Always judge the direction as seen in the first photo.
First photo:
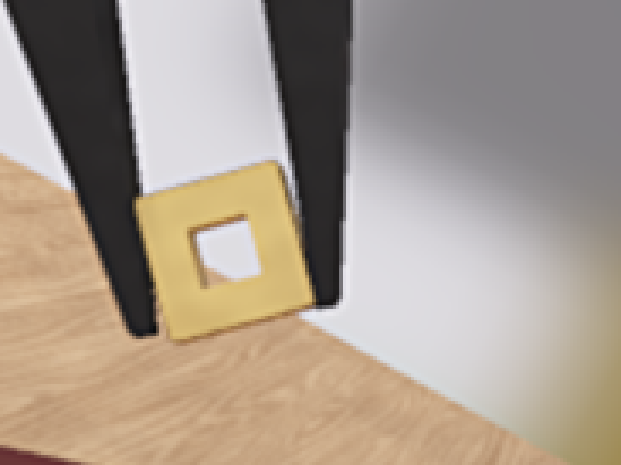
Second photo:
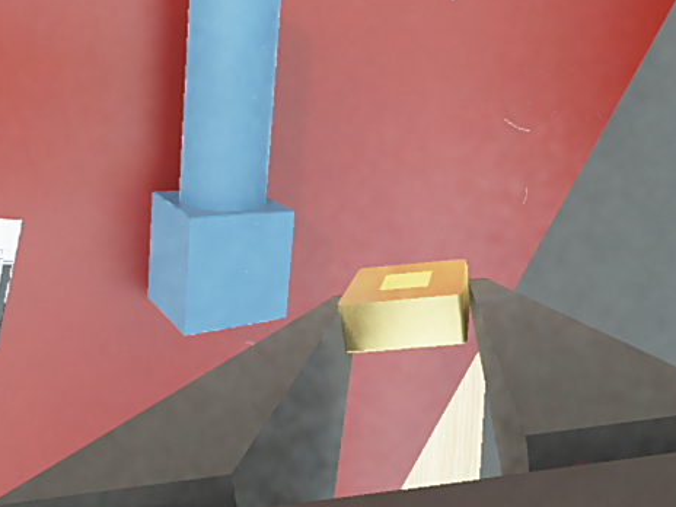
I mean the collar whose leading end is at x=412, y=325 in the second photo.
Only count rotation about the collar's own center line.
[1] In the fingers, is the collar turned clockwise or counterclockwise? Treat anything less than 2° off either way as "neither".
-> counterclockwise
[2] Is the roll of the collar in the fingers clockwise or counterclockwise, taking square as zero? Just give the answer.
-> counterclockwise
